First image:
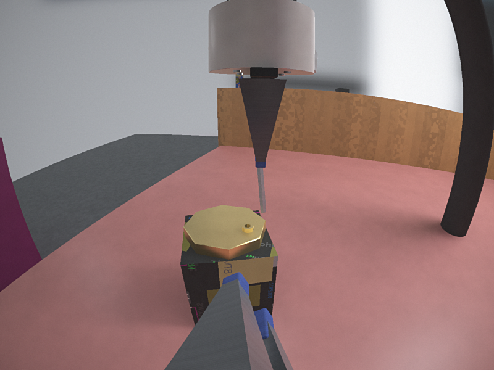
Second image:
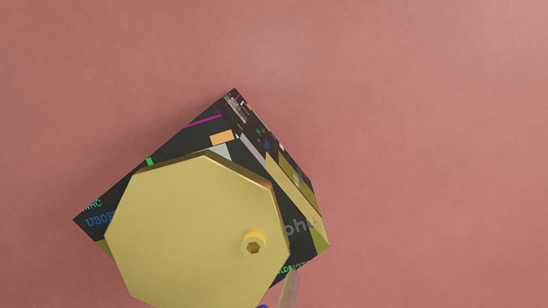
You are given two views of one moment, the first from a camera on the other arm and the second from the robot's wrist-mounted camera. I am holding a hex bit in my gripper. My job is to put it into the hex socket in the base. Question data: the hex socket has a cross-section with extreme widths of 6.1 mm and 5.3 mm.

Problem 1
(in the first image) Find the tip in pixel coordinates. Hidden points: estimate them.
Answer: (263, 212)
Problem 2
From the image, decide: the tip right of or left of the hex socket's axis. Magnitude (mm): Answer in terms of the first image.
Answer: Right, 13.6 mm
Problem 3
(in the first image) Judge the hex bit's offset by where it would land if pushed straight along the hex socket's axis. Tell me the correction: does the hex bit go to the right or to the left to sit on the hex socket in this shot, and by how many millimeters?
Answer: To the left, 13.6 millimeters
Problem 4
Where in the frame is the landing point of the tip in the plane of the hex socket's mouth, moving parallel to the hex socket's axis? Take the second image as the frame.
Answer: (291, 249)
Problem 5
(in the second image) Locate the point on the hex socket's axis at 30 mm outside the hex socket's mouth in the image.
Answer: (248, 292)
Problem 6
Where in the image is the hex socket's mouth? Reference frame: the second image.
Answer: (253, 247)
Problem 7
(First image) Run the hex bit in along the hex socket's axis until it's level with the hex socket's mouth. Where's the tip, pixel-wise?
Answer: (262, 230)
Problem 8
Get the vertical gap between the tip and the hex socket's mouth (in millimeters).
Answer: 19.1 mm
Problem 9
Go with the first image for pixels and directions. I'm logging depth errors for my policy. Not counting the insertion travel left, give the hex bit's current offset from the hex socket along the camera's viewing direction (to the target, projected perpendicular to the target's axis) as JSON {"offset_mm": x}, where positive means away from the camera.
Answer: {"offset_mm": -8.0}
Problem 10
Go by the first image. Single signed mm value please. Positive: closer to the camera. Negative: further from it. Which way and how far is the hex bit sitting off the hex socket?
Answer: 8.0
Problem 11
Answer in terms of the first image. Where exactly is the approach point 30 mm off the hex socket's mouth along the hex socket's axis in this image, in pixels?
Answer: (247, 196)
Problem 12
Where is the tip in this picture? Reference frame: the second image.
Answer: (293, 276)
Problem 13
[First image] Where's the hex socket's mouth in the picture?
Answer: (247, 225)
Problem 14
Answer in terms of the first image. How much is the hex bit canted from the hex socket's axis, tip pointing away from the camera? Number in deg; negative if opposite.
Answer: -11
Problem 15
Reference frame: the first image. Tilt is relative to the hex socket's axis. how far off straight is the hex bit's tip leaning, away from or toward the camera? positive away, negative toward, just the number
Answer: -11°
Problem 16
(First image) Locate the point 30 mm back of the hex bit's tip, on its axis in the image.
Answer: (260, 177)
